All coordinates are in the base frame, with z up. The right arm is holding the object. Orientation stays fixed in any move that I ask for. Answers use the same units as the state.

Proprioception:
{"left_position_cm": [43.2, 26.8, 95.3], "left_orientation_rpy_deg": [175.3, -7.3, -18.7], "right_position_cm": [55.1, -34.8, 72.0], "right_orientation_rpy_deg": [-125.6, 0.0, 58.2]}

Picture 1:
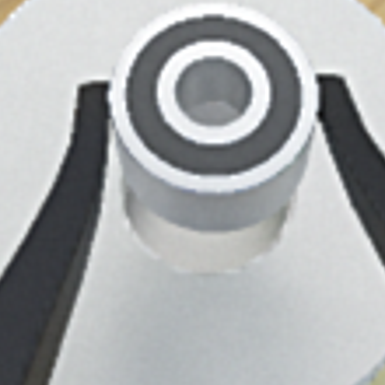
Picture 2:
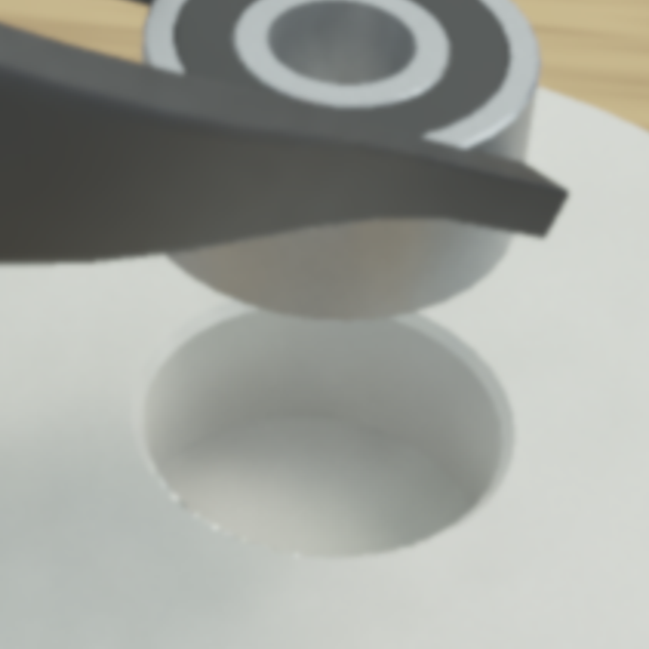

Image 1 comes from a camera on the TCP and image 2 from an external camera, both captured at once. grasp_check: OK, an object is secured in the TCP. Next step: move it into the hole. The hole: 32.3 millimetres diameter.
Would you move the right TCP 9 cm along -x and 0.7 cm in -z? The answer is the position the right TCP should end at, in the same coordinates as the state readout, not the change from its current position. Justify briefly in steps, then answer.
Now at [55.1, -34.8, 72.0]
Move by [-9.0, 0.0, -0.7]
x: 55.1 - 9.0 = 46.1
y: -34.8 + 0.0 = -34.8
z: 72.0 - 0.7 = 71.3
=> [46.1, -34.8, 71.3]
